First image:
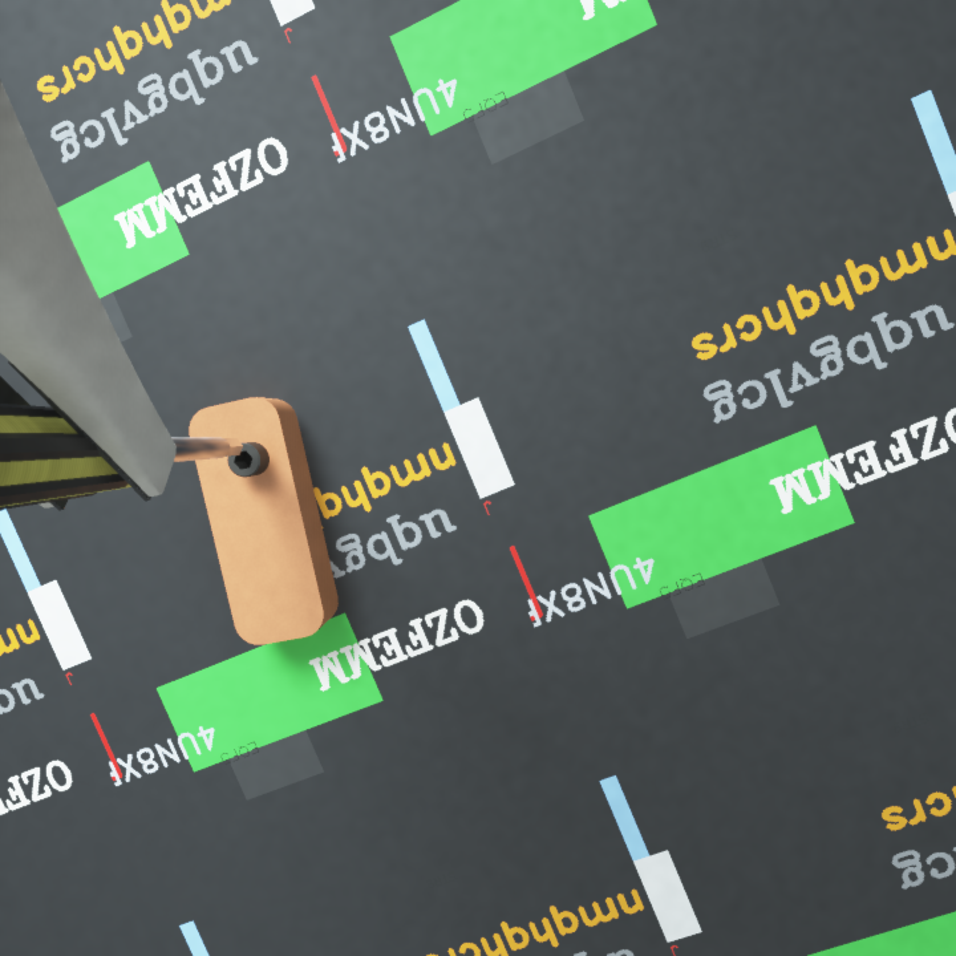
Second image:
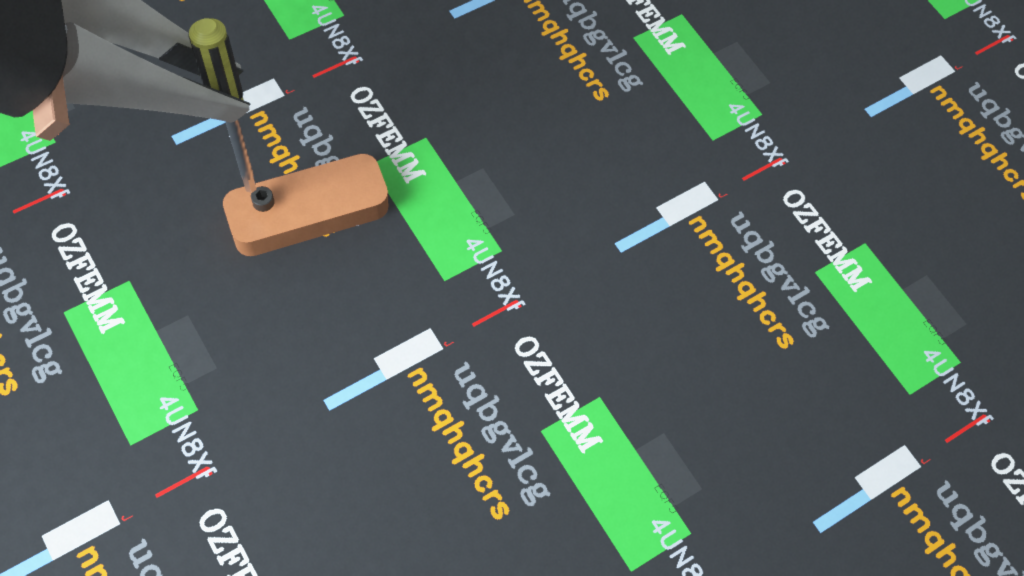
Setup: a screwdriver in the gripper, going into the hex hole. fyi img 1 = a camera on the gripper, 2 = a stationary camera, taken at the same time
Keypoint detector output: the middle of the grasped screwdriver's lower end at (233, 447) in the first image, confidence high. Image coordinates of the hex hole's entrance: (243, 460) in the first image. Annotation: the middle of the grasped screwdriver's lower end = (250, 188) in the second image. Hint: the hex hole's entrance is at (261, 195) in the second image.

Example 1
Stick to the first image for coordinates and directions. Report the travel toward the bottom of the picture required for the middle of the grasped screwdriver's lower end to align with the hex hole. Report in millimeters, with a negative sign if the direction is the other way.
3.9

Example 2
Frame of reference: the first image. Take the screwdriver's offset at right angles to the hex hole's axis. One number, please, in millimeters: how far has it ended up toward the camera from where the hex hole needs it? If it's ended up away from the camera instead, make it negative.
+0.8 mm

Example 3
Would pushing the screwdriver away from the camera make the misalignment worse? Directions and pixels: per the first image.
No

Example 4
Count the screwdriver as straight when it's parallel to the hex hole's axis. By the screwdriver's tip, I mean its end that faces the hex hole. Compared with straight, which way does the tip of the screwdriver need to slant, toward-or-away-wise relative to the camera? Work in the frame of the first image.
Toward the camera

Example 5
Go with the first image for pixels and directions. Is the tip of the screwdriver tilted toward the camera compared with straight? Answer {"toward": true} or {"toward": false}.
{"toward": false}
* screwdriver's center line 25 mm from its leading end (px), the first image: (195, 448)
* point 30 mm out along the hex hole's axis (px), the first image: (186, 466)
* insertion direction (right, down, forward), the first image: [0.10, -0.08, 0.99]
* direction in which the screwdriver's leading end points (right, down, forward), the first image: [-0.01, -0.06, 1.00]
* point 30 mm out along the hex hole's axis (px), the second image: (252, 161)
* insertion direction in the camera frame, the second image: [-0.07, 0.41, 0.91]
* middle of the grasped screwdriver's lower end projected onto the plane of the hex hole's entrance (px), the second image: (252, 195)
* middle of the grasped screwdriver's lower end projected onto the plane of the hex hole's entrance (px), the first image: (244, 446)
